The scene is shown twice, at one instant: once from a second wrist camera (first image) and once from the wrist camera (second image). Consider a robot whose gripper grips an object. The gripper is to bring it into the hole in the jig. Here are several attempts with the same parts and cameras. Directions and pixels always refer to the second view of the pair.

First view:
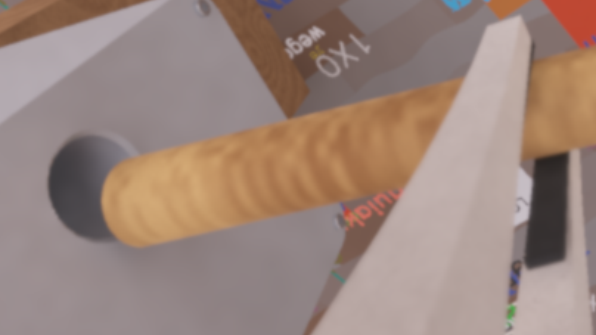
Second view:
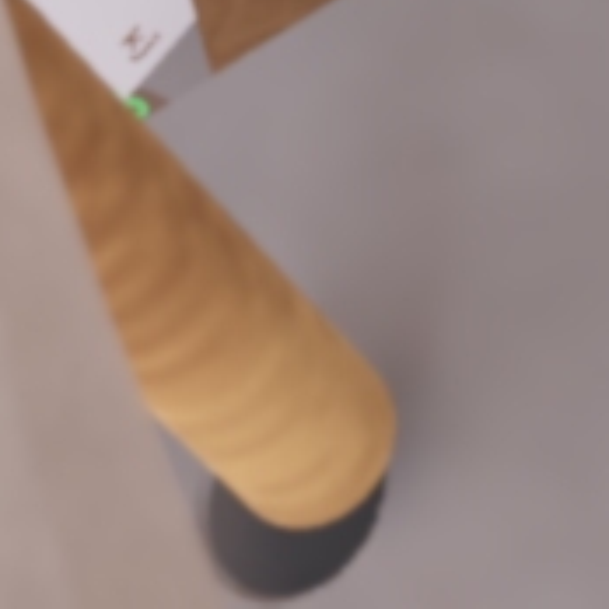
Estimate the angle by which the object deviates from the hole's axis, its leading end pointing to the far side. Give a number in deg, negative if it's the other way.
1.1
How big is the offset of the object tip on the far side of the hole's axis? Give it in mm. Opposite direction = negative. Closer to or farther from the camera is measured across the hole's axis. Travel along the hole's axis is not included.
-2.4

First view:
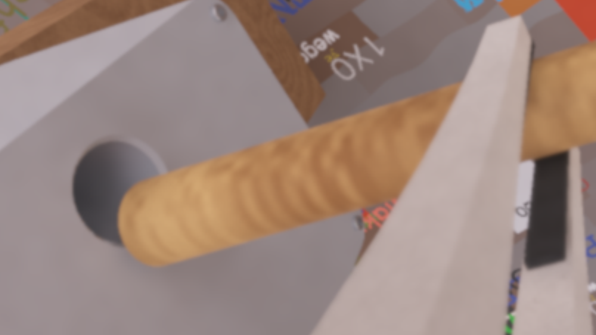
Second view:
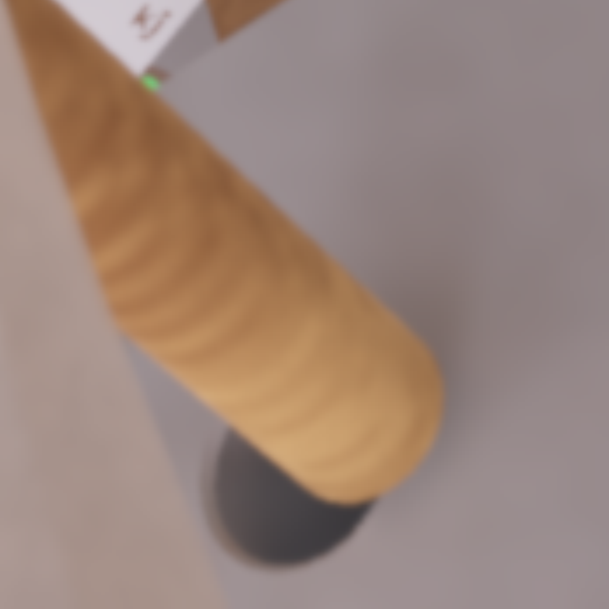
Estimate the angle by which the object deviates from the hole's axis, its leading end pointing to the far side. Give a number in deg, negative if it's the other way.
-0.3
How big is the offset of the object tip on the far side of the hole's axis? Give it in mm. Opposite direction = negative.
-4.0
